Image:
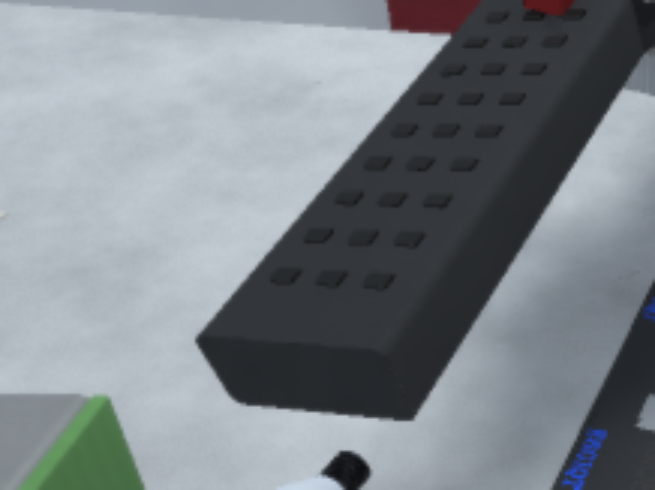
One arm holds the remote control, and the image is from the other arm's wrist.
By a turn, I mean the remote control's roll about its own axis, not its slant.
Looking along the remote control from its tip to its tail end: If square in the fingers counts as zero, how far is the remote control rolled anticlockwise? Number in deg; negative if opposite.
+14
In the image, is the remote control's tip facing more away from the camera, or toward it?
toward
